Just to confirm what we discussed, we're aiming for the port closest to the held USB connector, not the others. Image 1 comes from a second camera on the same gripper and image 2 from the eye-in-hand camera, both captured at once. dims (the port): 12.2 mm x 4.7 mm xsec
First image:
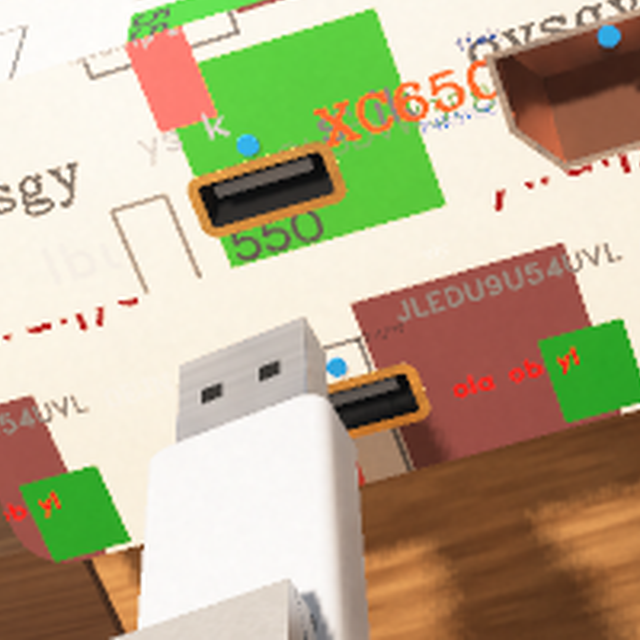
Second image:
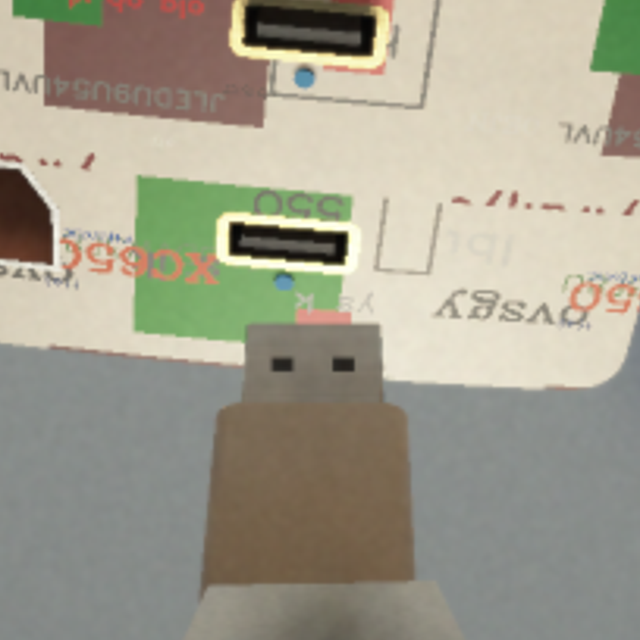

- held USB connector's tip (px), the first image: [252, 358]
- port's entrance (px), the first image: [266, 190]
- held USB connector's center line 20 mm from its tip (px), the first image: [252, 525]
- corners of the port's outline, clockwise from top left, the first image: [196, 187], [320, 150], [336, 192], [213, 228]
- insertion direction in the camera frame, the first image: [0.03, -0.36, 0.93]
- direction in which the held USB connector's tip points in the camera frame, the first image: [0.01, -0.40, 0.91]
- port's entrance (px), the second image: [288, 243]
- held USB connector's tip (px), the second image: [314, 340]
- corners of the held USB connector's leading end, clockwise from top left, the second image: [246, 321], [381, 321], [381, 358], [249, 358]
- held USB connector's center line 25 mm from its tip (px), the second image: [310, 546]
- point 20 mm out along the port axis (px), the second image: [280, 383]
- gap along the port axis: 18.9 mm
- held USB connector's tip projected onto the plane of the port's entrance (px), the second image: [319, 210]
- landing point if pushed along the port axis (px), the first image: [255, 239]
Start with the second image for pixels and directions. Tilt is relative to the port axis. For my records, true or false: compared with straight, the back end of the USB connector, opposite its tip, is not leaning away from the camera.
True
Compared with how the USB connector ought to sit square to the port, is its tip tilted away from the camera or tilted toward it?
Away from the camera
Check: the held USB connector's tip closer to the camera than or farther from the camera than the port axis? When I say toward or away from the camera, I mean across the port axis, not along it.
closer
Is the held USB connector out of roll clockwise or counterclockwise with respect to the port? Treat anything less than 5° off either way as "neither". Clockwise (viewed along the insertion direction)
counterclockwise
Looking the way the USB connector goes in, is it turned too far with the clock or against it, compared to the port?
Against it
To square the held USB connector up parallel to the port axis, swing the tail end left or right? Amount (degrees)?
0°
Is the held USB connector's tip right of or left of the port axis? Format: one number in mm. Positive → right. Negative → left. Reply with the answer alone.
3.0
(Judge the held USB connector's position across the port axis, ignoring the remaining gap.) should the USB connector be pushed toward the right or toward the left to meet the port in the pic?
toward the left
